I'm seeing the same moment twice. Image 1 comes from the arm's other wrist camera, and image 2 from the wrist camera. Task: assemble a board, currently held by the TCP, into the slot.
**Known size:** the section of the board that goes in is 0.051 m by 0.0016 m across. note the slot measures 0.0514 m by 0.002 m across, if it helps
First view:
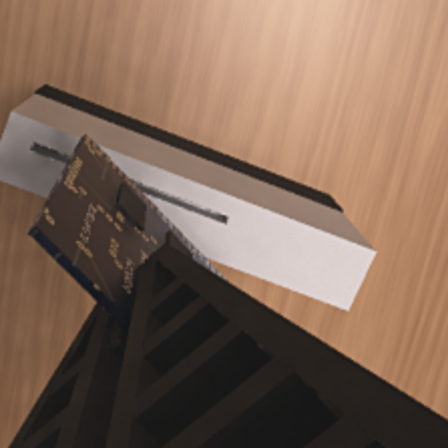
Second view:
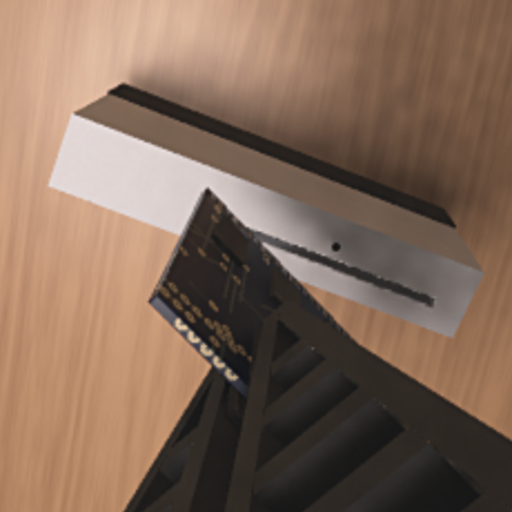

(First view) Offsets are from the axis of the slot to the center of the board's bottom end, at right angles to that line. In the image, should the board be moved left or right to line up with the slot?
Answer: Left
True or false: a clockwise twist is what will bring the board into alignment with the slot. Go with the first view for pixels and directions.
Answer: False
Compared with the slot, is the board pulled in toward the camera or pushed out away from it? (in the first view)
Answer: Pushed out
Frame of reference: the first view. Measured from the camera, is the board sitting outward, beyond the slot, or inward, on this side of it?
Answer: Outward
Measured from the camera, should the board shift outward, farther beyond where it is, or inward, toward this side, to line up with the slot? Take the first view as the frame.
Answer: Inward
